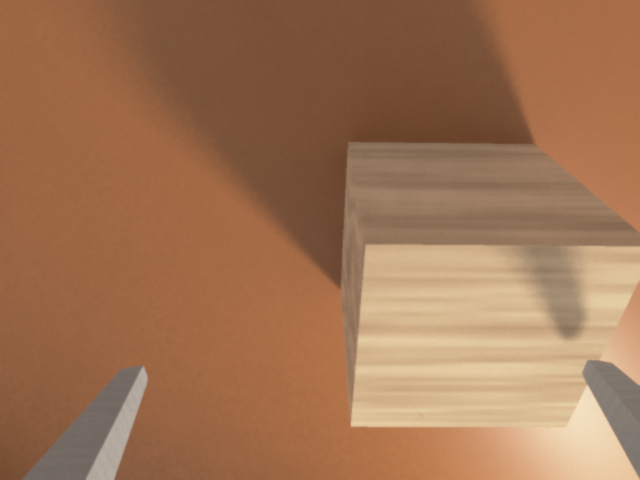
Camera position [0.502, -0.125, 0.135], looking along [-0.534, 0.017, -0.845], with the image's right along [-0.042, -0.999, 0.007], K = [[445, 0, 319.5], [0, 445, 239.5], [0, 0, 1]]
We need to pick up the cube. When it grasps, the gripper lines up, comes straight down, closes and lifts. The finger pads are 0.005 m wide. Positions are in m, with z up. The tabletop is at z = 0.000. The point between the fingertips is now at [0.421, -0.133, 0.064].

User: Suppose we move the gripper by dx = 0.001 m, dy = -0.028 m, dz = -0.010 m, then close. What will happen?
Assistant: It's held firmly, and lifts cleanly.
